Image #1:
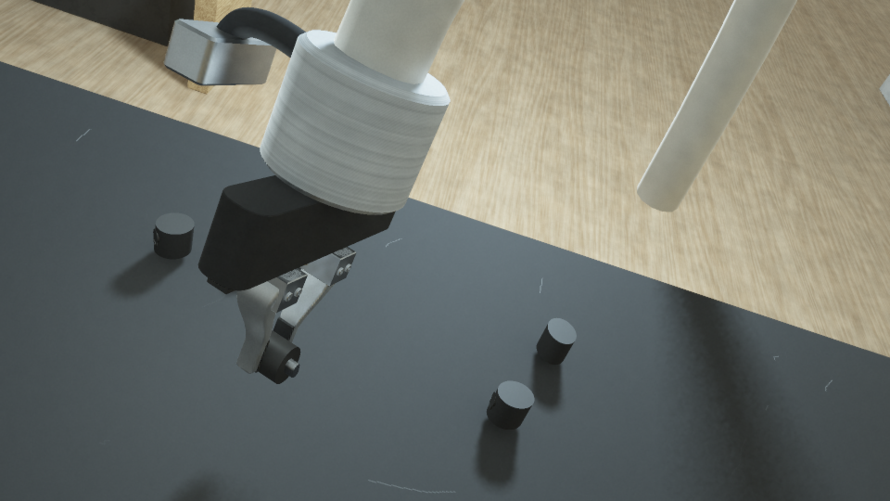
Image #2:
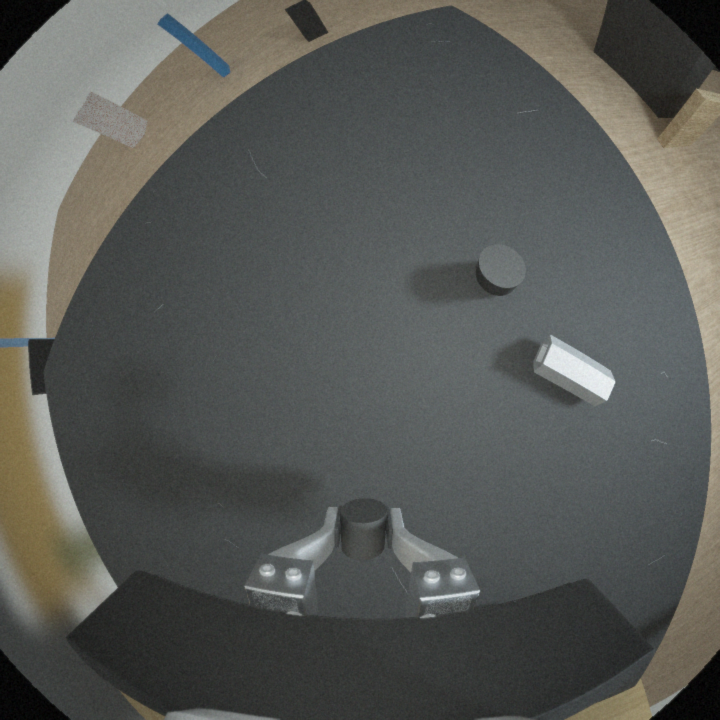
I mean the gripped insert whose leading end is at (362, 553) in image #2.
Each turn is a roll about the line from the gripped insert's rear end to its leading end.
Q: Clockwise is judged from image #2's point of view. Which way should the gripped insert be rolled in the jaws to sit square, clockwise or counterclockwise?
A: counterclockwise

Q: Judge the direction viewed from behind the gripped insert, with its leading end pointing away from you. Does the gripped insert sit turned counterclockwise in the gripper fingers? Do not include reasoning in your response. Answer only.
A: no

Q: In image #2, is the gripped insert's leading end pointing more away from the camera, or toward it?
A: away
